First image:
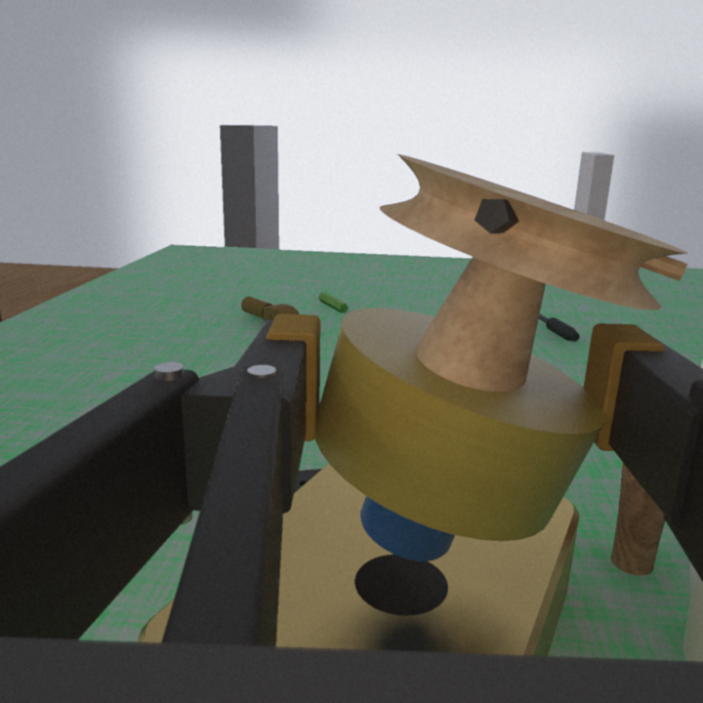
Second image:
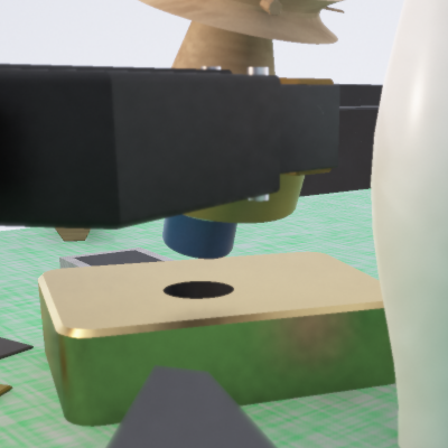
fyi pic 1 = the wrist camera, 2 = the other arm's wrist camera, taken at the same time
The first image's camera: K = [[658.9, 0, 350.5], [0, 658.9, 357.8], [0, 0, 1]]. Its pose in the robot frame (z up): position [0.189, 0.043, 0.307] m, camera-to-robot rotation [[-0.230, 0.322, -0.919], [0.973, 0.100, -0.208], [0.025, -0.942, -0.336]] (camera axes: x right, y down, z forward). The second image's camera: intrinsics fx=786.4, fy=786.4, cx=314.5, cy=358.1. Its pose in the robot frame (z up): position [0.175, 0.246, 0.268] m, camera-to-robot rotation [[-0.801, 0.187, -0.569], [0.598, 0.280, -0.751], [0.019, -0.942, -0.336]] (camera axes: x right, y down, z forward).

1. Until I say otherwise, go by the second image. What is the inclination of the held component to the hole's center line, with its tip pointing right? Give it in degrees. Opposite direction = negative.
-10.2

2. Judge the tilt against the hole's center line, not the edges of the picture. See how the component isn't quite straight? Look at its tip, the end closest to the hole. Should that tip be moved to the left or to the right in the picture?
Right

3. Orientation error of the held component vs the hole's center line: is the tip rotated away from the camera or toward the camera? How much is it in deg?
Away, 12.5°

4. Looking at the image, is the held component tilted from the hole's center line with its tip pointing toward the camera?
No

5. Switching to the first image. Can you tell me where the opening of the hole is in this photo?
(401, 582)

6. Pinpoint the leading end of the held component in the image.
(403, 530)

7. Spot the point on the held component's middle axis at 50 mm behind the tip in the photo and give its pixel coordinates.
(481, 338)

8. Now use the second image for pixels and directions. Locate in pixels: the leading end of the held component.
(197, 244)

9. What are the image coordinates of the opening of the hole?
(198, 289)

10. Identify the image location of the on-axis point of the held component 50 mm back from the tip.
(223, 84)

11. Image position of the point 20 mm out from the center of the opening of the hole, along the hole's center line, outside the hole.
(196, 227)

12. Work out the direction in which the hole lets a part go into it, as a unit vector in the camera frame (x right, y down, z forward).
[-0.02, 0.94, 0.34]

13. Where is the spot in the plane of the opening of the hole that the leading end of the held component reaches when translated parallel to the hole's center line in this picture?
(198, 289)

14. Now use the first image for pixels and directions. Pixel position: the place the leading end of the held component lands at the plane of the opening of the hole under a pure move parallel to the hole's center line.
(400, 582)

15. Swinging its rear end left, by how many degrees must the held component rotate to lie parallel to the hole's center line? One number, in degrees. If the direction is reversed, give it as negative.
16.0

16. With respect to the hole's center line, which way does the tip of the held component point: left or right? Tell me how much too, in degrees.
Left, 16.0°
